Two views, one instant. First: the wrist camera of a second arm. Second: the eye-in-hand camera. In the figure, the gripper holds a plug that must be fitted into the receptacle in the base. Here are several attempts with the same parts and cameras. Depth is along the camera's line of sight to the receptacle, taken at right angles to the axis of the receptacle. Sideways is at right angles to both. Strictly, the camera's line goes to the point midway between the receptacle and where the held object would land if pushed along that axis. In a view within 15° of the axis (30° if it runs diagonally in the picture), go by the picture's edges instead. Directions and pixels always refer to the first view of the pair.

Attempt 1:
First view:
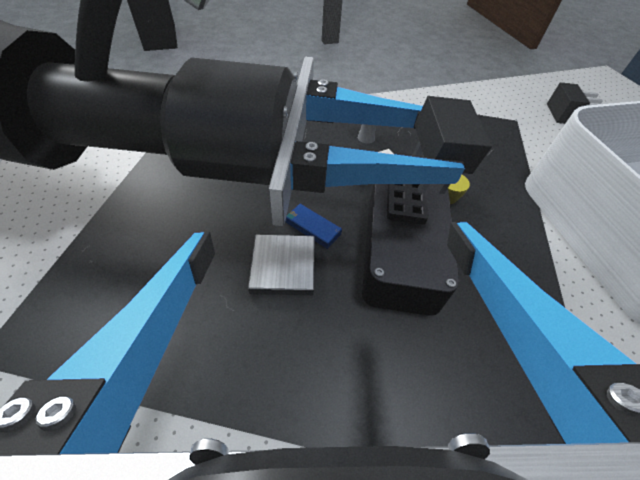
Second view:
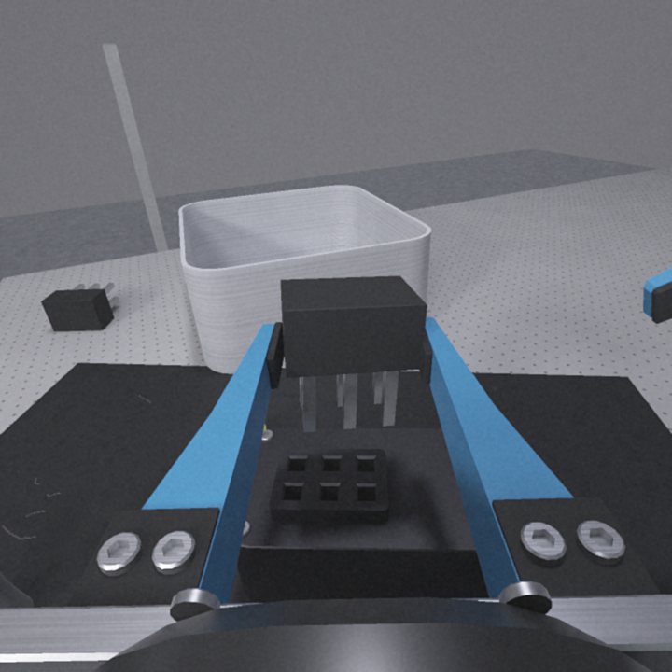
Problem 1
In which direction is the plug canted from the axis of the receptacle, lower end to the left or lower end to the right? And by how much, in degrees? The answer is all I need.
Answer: Left, 6°

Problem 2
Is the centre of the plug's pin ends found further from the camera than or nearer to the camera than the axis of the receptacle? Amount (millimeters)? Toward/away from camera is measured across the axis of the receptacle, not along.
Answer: Nearer, 4 mm

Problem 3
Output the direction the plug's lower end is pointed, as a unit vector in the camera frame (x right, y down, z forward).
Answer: [-0.14, 0.55, 0.82]

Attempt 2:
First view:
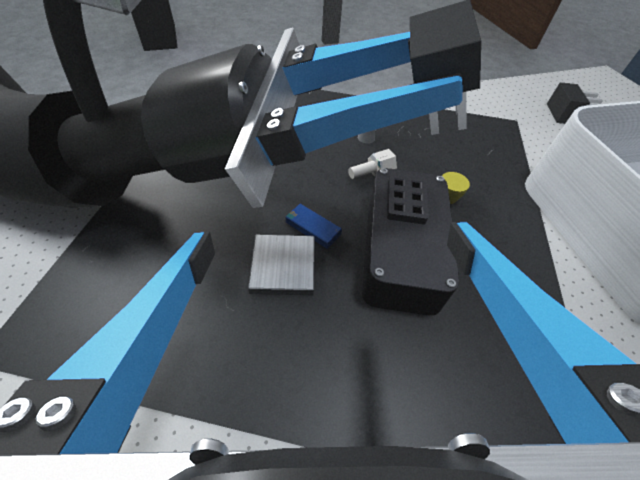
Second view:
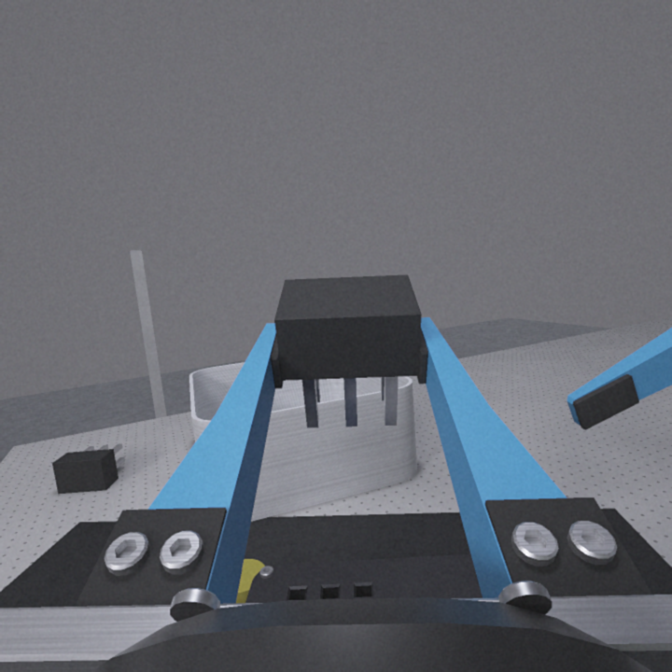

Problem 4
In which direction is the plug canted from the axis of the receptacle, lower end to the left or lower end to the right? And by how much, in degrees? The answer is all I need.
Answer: Right, 20°

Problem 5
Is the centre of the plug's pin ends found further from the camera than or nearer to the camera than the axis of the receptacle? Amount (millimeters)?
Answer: Nearer, 12 mm

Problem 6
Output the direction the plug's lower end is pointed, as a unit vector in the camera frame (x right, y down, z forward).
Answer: [0.32, 0.59, 0.74]

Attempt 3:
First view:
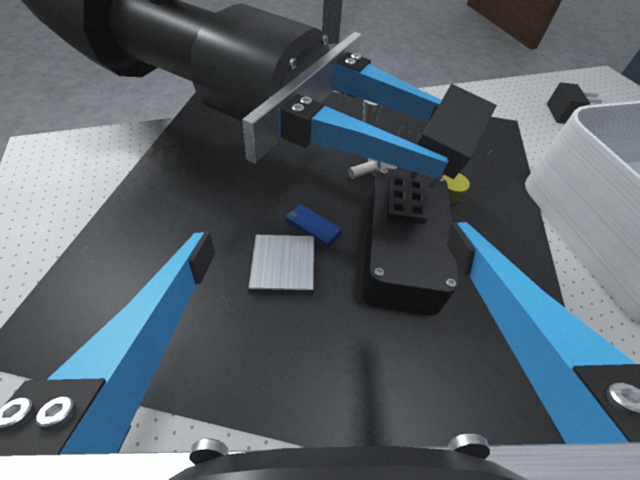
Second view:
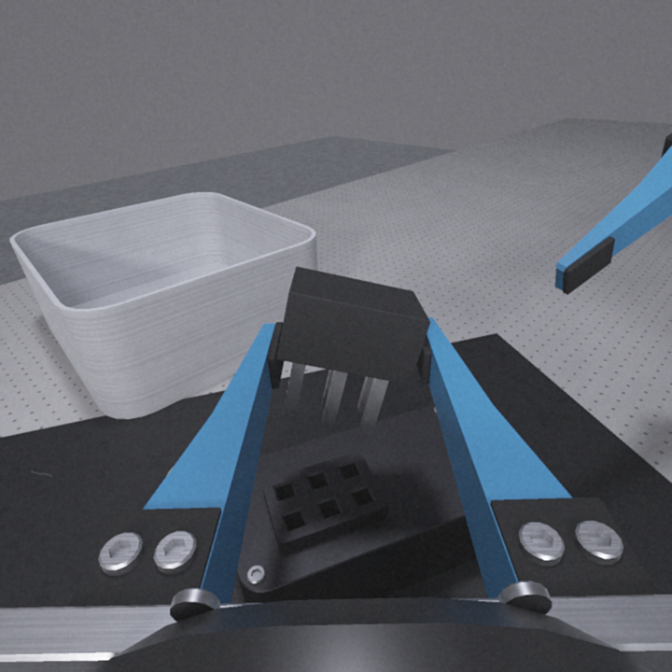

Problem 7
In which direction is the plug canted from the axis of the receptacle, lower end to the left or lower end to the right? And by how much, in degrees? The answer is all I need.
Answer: Left, 8°

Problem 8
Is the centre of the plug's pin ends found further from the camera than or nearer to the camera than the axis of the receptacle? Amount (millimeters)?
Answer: Nearer, 3 mm

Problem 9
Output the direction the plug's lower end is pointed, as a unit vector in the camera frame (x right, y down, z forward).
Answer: [-0.06, 0.35, 0.93]
